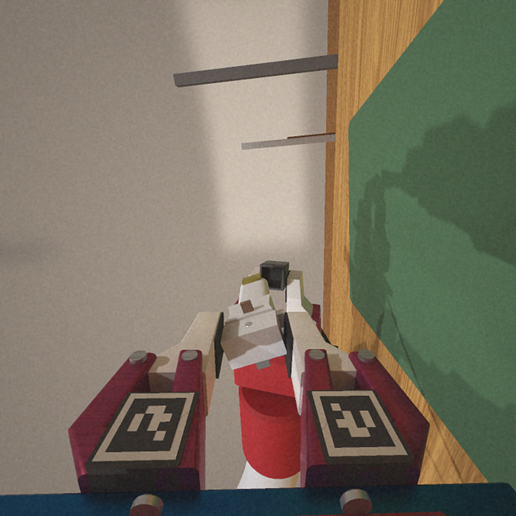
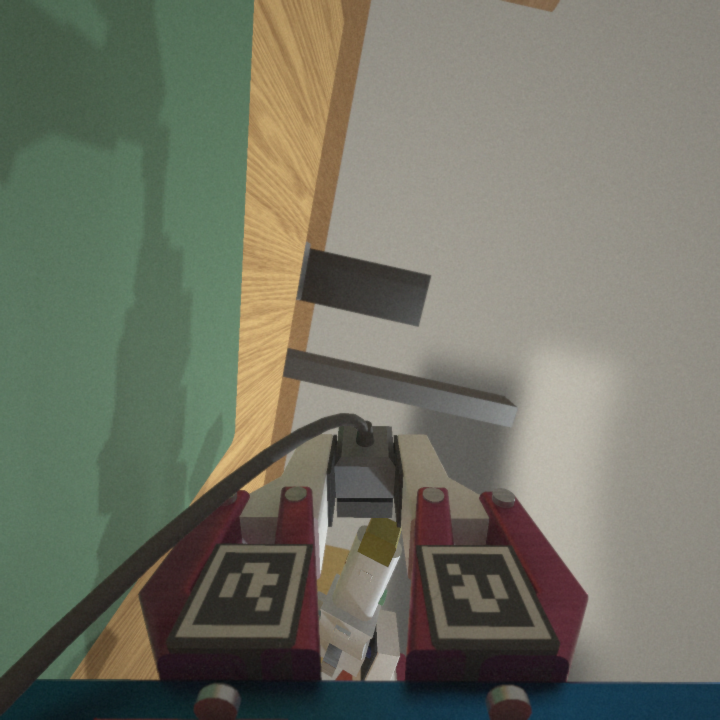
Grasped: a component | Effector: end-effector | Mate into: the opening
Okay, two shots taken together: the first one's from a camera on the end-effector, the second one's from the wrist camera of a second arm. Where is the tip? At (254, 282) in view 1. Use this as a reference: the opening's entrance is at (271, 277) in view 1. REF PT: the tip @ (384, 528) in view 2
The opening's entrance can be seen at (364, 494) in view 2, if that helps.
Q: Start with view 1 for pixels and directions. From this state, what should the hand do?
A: Tilt the component's tail end 16.4 deg left and 10.2 deg up in the image, pivoting on its tip. Twist it 18.8 deg clockwise, as seen from its tail end. Move the component 7 mm right and 1 mm up in the image. Then slide it straight in.

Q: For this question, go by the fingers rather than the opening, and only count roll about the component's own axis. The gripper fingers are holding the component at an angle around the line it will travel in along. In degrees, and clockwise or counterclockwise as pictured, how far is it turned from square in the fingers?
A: 18.8 degrees, counterclockwise
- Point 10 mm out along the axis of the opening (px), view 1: (267, 280)
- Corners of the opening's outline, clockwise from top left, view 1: (262, 267), (281, 269), (280, 287), (261, 286)
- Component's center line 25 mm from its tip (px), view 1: (254, 301)
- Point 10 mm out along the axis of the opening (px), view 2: (364, 514)
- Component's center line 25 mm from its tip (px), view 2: (364, 577)
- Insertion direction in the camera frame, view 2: [0.01, -0.87, -0.49]
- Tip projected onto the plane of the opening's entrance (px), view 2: (386, 497)
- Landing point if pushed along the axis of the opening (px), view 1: (261, 277)
